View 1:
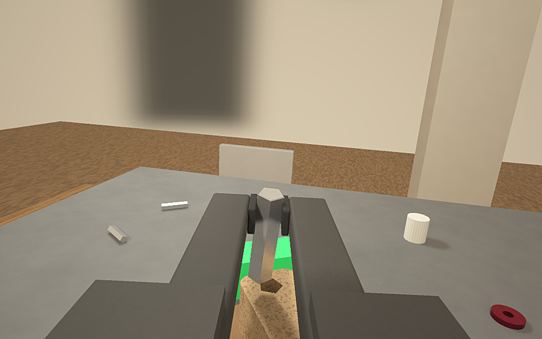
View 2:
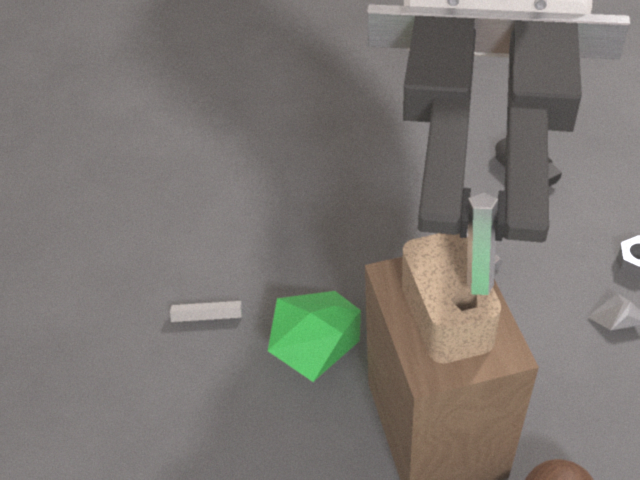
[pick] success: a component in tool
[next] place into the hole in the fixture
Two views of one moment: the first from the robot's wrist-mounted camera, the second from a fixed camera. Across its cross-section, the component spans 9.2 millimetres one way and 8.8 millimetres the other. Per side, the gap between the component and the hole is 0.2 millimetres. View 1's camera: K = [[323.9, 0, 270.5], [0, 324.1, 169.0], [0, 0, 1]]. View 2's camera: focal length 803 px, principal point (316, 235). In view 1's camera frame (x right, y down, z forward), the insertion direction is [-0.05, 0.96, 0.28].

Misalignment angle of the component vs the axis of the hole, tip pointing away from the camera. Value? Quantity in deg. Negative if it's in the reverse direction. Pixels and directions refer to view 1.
+10
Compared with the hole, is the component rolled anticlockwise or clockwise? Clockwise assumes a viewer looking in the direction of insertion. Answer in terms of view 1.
Clockwise
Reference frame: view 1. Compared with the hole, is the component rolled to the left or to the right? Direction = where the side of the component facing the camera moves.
Left
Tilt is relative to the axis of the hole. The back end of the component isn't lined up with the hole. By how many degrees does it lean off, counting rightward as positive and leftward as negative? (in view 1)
+4°
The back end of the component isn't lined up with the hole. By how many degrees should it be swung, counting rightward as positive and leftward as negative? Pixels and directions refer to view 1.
-4°
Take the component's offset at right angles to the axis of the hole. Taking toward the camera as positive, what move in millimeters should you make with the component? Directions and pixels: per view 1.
-1.9 mm
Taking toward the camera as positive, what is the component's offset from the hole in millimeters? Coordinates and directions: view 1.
1.9 mm
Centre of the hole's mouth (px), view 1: (270, 285)
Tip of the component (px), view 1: (259, 275)
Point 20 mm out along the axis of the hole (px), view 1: (273, 241)
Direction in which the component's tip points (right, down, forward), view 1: [-0.12, 0.90, 0.43]
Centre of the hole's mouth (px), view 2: (465, 300)
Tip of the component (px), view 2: (480, 287)
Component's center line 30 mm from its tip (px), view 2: (482, 219)
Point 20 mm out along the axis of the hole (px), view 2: (469, 264)
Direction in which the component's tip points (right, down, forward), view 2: [0.10, 0.78, 0.62]
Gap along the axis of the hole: 5.7 mm
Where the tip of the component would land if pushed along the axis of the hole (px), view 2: (478, 297)
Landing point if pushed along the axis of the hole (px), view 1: (259, 288)
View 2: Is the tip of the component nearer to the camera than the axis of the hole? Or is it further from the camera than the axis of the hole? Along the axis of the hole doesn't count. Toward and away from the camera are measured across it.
Further
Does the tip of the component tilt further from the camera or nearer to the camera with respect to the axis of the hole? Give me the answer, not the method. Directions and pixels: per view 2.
Nearer
